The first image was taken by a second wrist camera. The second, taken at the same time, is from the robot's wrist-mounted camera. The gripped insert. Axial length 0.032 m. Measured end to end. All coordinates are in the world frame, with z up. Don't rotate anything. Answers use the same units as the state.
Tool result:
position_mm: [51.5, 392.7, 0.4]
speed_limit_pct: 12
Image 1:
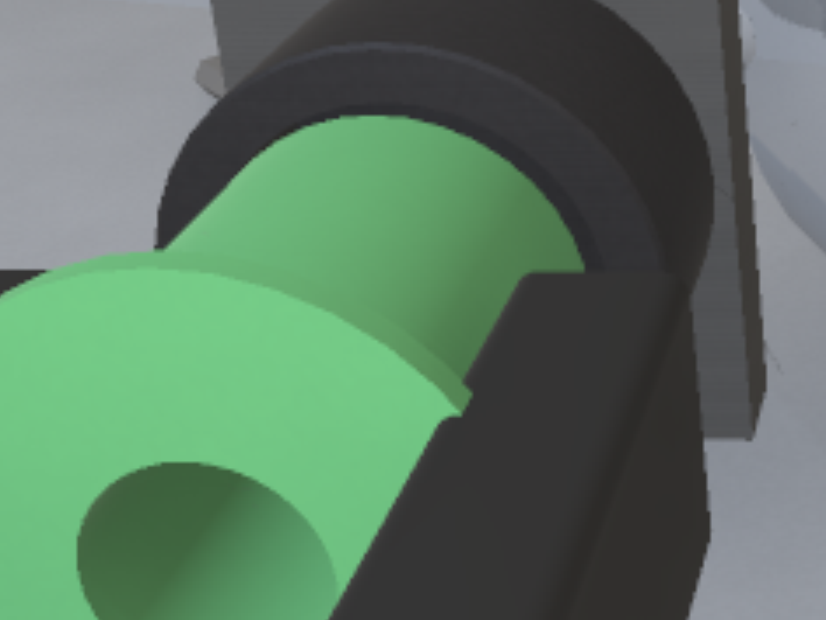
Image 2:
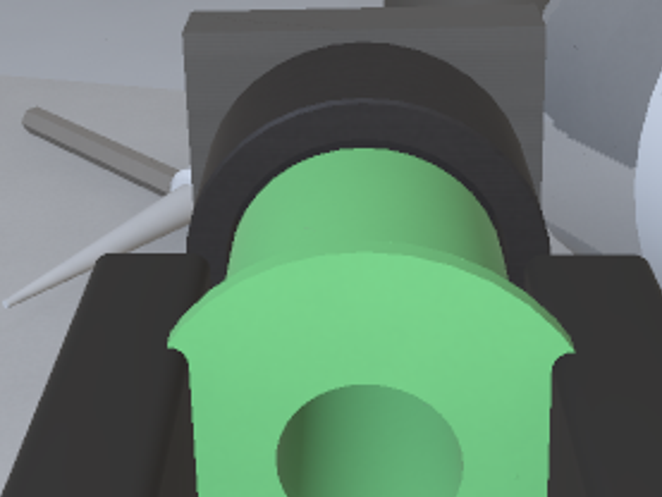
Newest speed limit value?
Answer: 12%
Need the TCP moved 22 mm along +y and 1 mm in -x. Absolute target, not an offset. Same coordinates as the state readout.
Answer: [50.5, 414.7, 0.4]
